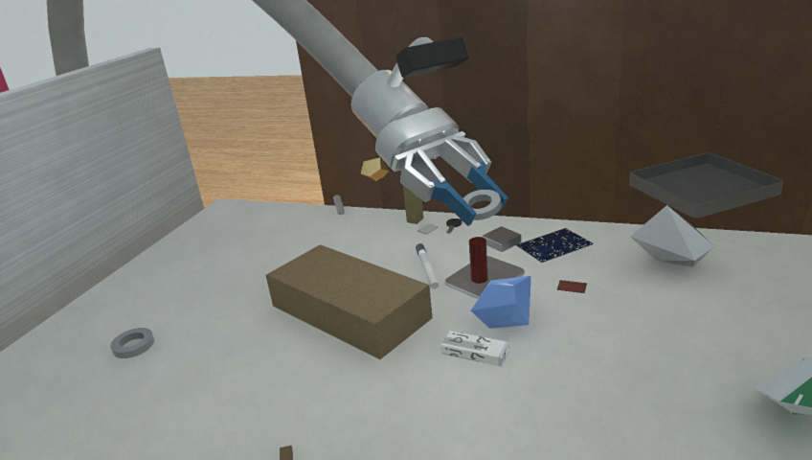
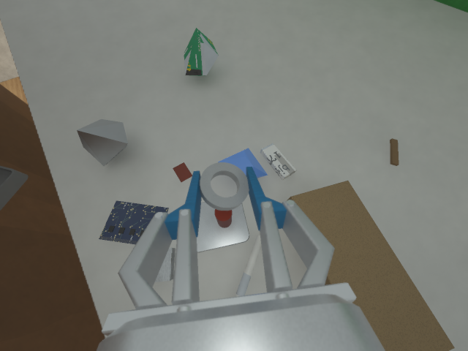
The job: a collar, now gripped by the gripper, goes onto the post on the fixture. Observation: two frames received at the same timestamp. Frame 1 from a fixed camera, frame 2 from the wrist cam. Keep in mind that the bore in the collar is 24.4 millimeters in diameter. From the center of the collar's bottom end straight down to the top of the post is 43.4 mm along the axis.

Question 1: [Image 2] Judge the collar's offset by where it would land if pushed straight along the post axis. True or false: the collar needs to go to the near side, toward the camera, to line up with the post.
True
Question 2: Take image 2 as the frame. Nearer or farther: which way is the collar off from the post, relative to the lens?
Farther
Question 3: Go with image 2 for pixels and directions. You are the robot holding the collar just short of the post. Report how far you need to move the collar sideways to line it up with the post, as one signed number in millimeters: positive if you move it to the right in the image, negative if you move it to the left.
-3 mm
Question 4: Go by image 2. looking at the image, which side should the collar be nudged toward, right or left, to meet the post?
left
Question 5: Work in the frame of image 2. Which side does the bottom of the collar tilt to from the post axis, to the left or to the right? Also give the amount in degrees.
14° left
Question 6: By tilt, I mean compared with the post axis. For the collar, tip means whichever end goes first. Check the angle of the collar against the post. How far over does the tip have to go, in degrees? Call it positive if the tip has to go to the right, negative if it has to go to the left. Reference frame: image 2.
+14°
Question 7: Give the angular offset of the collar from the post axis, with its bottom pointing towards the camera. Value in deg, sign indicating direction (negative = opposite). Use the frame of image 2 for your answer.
1
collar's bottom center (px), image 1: (481, 207)
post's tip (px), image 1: (477, 240)
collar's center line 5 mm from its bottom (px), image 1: (480, 203)
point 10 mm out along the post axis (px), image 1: (477, 232)
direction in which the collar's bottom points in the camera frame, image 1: [0.26, 0.77, 0.59]
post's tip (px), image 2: (223, 212)
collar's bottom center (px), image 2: (223, 187)
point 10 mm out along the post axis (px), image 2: (222, 209)
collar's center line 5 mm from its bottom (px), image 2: (224, 185)
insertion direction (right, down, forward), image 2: [-0.02, 0.43, 0.90]
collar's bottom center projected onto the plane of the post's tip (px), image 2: (224, 202)
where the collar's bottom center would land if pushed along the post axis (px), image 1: (483, 244)
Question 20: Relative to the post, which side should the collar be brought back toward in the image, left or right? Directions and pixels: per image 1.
Left
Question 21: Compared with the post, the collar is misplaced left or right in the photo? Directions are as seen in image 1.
Right
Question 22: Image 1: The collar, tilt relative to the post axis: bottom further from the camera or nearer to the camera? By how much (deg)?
11° further
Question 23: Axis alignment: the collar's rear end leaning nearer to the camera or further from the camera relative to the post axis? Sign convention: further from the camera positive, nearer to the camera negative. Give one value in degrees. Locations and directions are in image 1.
-11
